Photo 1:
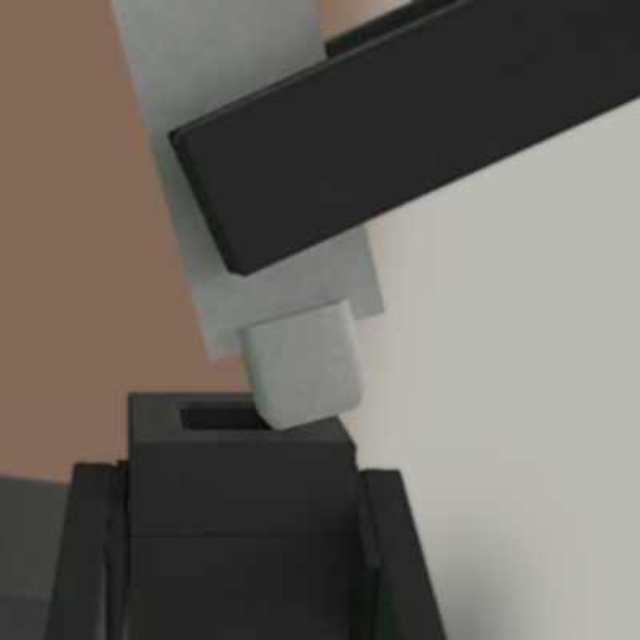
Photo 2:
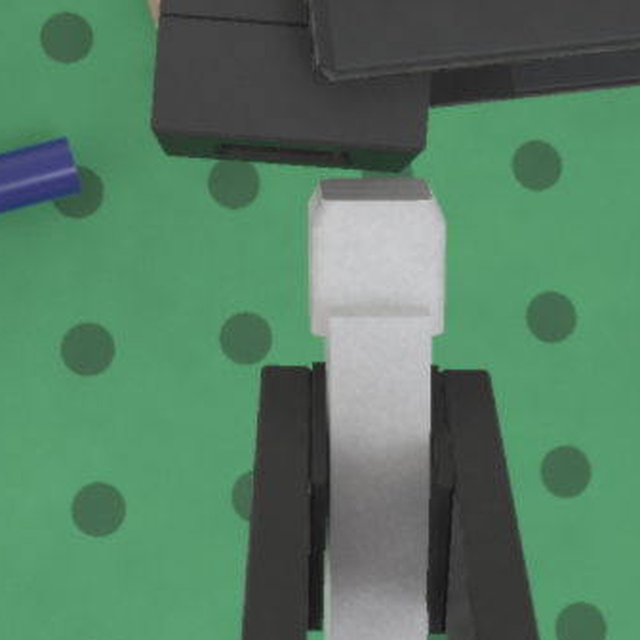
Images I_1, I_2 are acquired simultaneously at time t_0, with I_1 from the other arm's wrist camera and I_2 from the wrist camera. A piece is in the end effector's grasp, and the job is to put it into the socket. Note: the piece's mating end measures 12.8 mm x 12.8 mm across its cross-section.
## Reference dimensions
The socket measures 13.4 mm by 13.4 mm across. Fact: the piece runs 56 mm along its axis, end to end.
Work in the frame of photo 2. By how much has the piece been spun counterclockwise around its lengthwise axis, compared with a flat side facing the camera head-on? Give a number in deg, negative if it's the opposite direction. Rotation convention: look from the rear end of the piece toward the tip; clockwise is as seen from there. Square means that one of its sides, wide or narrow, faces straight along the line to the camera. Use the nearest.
-3

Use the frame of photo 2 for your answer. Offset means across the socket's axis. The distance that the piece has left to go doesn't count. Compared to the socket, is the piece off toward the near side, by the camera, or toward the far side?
Toward the near side, 8.0 mm.

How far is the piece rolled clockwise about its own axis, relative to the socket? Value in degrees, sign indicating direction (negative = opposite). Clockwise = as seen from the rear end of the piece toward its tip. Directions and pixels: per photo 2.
0

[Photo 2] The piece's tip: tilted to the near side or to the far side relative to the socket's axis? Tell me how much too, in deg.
16° to the near side

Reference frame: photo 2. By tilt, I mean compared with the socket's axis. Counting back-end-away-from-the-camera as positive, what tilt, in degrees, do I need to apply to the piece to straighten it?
-16 degrees

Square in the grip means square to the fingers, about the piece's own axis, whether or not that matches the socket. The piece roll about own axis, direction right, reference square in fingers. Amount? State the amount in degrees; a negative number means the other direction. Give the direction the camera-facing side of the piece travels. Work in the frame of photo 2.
1

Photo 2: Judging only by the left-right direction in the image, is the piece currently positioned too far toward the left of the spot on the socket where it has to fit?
No

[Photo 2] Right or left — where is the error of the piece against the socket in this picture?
Right

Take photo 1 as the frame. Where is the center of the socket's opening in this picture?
x=234, y=415

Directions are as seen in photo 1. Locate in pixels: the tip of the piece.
x=312, y=404

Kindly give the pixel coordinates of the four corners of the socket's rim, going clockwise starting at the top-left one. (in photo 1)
x=178, y=402, x=282, y=402, x=295, y=428, x=183, y=428

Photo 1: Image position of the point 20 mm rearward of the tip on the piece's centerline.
x=271, y=243

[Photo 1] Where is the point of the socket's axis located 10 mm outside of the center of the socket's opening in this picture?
x=236, y=335

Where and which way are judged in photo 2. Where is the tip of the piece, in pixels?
x=375, y=189

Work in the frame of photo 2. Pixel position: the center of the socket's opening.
x=285, y=154

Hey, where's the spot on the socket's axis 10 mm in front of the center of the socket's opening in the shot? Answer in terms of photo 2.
x=278, y=252

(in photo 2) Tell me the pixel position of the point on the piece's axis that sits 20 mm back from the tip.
x=374, y=384

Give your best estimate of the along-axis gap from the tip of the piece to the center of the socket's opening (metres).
0.0035

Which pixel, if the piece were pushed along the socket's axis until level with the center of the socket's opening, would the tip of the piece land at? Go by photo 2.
x=378, y=153

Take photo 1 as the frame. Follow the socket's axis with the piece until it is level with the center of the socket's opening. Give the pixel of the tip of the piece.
x=311, y=433
